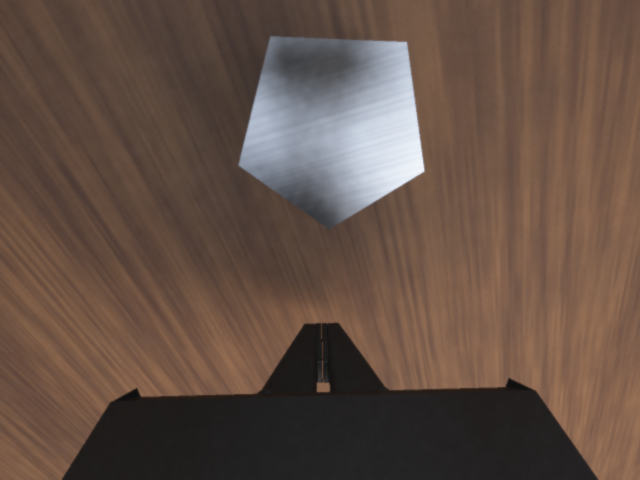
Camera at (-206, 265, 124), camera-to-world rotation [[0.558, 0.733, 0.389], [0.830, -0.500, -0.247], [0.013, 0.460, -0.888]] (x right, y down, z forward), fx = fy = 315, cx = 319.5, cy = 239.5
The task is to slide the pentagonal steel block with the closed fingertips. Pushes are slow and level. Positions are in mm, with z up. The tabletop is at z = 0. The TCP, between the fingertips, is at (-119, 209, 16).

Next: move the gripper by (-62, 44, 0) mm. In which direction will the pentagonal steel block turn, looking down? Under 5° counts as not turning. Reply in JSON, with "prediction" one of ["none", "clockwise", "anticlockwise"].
{"prediction": "none"}
